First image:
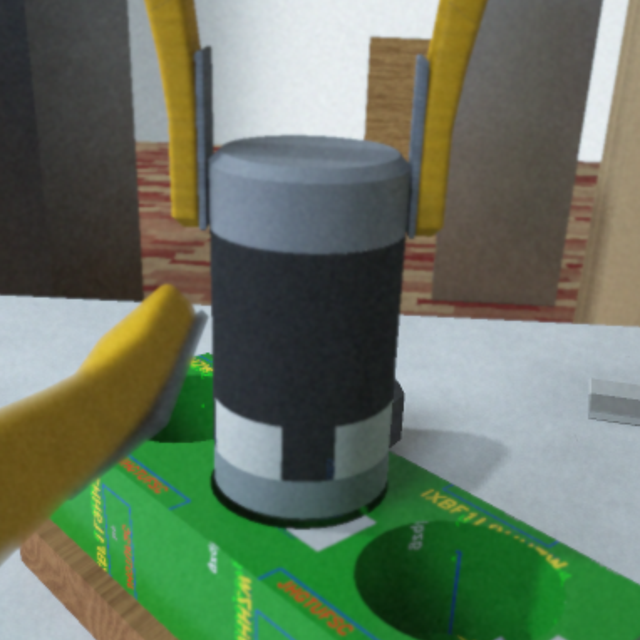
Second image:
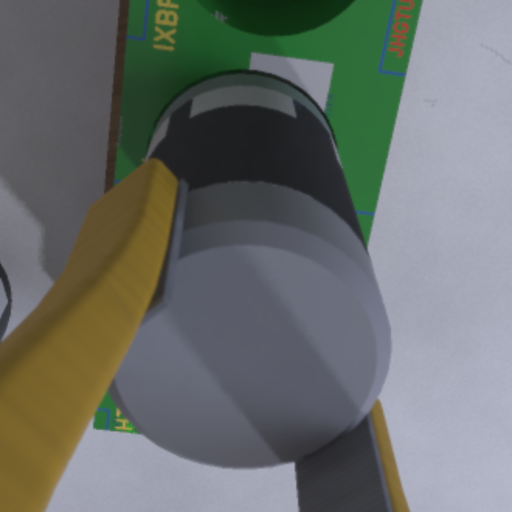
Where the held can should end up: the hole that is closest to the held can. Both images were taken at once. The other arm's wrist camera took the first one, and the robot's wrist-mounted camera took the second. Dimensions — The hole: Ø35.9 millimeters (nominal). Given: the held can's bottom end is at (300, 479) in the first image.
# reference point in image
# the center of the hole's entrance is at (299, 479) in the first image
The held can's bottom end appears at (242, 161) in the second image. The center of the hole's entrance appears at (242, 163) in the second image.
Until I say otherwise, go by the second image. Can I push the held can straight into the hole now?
Yes. It's lined up and straight, so guide it straight in.
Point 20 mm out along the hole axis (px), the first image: (301, 390)
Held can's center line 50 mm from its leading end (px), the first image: (307, 237)
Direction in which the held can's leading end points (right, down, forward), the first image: [-0.03, 0.90, 0.44]
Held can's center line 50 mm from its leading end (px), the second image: (243, 297)
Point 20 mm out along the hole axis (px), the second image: (242, 206)
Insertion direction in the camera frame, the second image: [0.01, -0.40, 0.92]
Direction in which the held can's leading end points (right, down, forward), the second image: [0.01, -0.40, 0.92]
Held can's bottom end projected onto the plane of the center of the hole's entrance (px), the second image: (242, 161)
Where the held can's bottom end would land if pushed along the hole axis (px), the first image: (300, 480)
